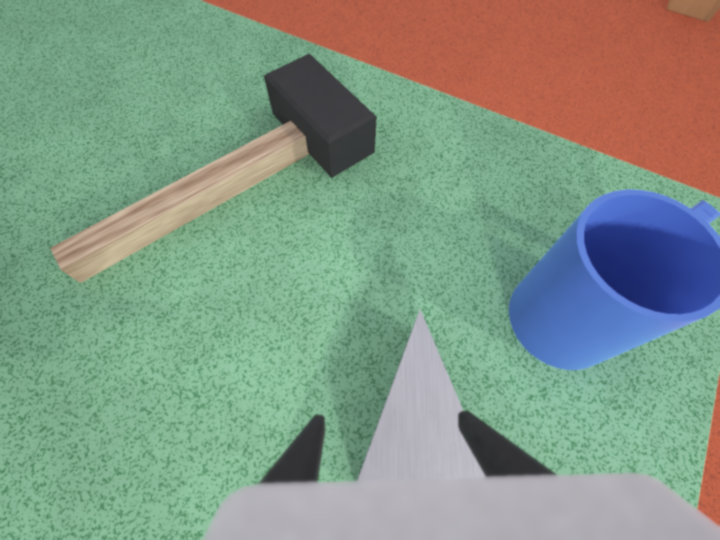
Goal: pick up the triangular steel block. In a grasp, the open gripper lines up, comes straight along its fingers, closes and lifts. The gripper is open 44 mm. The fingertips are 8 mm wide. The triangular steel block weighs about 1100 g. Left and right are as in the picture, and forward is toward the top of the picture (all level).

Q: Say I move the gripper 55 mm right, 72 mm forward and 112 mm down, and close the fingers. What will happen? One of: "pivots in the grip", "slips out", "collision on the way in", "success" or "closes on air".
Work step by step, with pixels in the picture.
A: Open fingertips: [424, 323] and [491, 322]
Their height above the table: 22 mm
Way in: a finger hits the triangular steel block at [429, 335].
Answer: collision on the way in
